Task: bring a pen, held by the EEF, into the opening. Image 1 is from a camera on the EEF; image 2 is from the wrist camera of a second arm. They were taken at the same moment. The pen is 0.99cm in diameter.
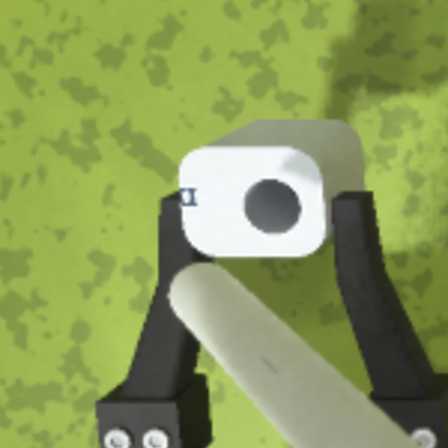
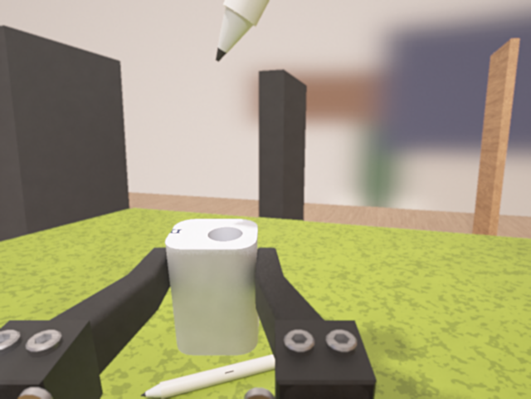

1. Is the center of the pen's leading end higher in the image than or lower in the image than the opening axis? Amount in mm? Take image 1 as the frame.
higher, 0.1 mm
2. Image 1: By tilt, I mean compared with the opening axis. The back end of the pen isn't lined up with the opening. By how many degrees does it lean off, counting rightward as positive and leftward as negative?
+31°
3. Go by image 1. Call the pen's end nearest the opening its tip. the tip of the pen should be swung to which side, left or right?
right
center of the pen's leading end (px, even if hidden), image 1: [183, 273]
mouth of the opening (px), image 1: [272, 206]
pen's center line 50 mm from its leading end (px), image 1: [271, 363]
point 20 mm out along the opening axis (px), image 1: [242, 229]
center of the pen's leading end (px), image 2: [216, 61]
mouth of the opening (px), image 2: [225, 233]
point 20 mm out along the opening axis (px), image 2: [222, 174]
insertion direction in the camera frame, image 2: [0.00, 0.94, 0.34]
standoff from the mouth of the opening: 52.5 mm
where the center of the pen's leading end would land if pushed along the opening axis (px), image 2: [225, 233]
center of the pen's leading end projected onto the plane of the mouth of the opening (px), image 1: [272, 206]
